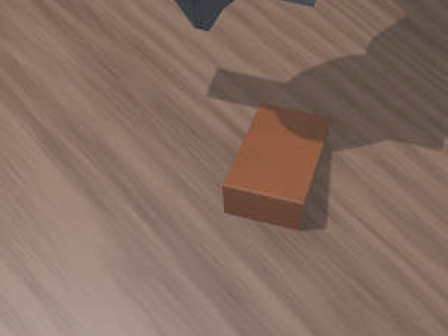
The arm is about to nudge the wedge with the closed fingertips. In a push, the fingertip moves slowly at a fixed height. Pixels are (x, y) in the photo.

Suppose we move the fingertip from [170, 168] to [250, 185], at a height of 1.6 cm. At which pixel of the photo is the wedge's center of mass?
[275, 171]

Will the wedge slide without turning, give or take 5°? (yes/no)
no
